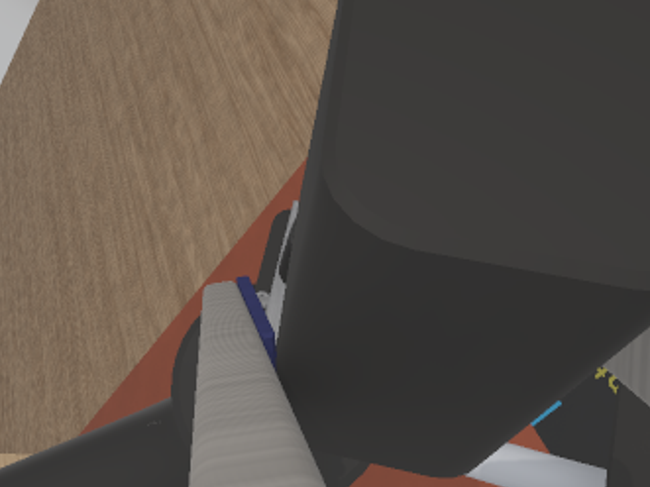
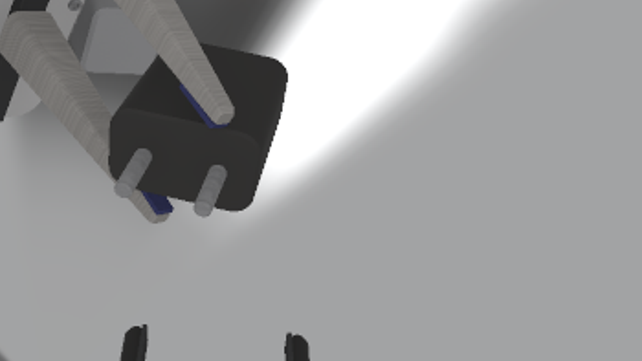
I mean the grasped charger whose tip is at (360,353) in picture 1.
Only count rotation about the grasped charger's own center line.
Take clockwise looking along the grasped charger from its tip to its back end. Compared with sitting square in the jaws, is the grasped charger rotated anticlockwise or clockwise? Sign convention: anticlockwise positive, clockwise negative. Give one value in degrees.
21.0

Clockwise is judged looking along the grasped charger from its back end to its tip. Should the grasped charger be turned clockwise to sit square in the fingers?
no

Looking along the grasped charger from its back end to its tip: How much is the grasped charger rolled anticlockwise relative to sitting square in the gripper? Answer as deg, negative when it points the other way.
-21.0
